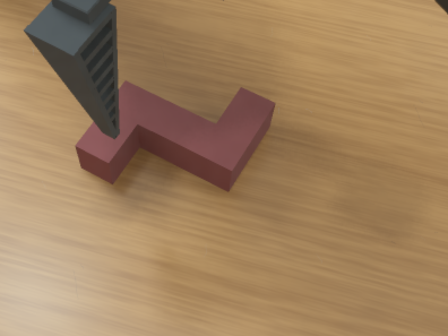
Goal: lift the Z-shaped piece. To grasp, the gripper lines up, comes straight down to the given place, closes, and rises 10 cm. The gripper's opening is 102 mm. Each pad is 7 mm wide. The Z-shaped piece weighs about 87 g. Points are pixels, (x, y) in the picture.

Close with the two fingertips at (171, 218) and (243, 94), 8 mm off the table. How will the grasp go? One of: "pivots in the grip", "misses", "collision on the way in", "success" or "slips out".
success
